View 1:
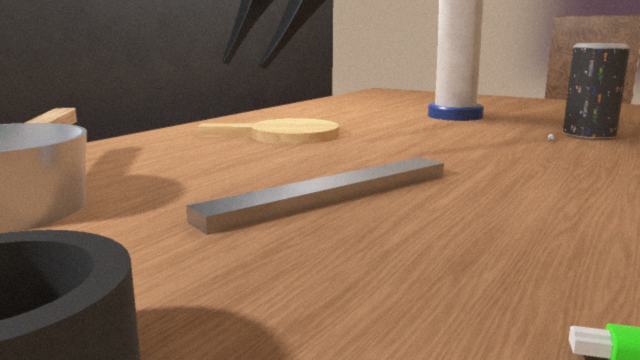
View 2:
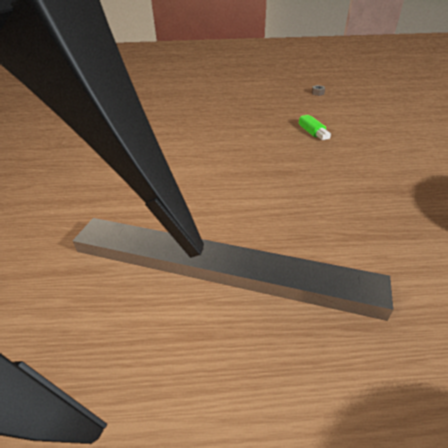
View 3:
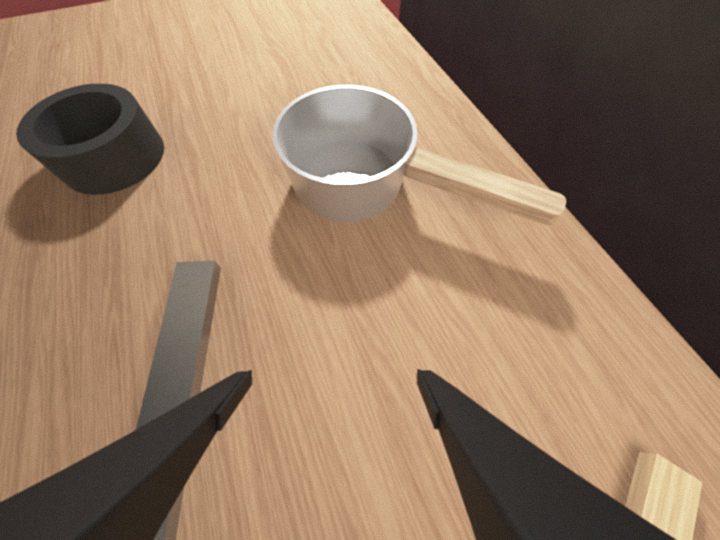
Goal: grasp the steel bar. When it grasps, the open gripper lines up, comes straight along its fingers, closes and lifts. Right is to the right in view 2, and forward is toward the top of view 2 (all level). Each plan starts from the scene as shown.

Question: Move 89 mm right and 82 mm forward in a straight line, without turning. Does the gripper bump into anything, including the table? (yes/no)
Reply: no

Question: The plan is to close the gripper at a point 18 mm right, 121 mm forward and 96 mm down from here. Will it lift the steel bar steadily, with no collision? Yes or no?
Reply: Yes

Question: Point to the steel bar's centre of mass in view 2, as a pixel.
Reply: (221, 262)

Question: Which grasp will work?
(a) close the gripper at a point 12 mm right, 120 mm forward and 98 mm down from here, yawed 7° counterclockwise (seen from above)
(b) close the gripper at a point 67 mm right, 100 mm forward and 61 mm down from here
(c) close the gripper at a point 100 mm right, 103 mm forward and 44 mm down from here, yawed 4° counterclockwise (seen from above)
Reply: (a)

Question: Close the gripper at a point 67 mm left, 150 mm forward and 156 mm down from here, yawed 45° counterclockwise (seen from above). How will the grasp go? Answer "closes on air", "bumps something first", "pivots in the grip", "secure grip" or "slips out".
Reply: bumps something first

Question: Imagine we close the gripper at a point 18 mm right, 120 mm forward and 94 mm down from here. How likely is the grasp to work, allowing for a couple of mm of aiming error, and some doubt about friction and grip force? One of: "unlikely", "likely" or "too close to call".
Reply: too close to call
